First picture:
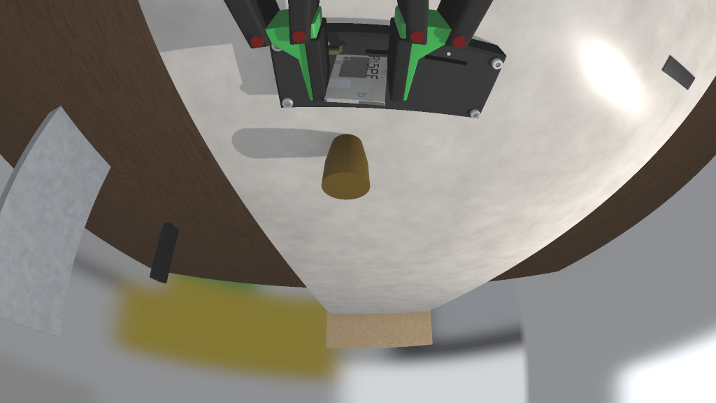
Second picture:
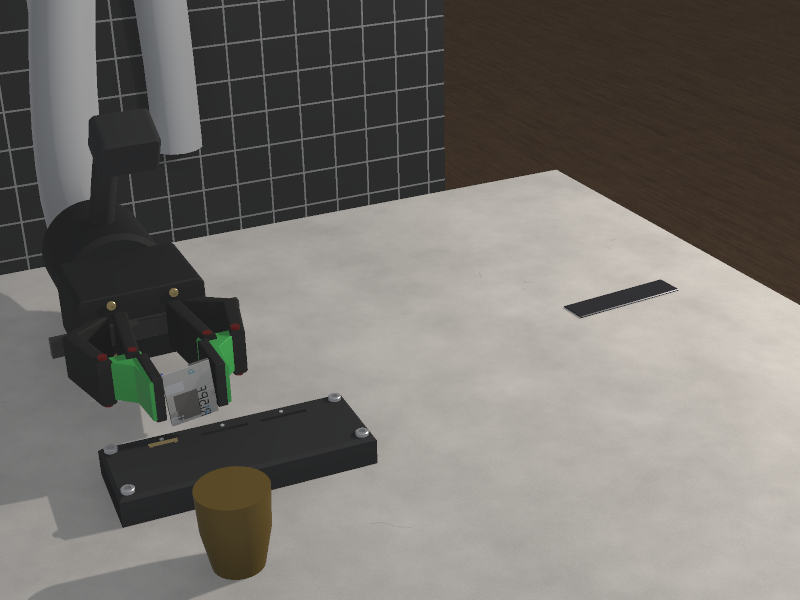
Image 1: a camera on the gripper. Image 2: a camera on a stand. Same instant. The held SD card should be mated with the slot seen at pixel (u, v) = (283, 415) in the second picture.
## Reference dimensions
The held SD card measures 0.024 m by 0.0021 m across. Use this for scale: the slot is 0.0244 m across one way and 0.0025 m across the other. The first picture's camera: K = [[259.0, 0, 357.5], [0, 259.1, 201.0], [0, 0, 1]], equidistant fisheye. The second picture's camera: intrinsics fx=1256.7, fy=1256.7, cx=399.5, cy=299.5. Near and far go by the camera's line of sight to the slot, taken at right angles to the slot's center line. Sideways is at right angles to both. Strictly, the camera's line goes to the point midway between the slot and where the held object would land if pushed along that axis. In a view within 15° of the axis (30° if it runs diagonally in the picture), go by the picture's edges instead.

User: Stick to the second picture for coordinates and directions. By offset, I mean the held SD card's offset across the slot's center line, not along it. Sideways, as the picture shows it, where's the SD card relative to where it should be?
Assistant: Too far left

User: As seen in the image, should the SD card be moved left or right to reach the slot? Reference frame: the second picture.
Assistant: Right

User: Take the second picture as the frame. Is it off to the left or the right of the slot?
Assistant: left

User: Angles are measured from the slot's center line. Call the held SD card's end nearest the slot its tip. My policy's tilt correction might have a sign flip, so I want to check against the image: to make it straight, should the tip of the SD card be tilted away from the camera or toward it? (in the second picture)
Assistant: The tip should be tilted toward the camera.

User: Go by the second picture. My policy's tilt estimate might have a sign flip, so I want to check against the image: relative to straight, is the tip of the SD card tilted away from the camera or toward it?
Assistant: The tip is tilted away from the camera.

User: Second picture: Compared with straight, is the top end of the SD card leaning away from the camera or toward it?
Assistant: Toward

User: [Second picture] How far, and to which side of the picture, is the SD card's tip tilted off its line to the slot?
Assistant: 4° to the right

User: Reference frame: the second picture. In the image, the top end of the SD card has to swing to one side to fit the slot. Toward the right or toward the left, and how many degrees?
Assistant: Toward the right, 4°

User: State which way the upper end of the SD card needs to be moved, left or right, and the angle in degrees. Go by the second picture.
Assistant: Right, 4 degrees

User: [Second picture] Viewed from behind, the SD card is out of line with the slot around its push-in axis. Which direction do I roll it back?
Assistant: Clockwise

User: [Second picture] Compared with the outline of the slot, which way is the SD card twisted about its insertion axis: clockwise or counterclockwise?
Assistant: It's twisted counterclockwise.

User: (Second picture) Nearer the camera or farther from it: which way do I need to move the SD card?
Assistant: Farther from it.
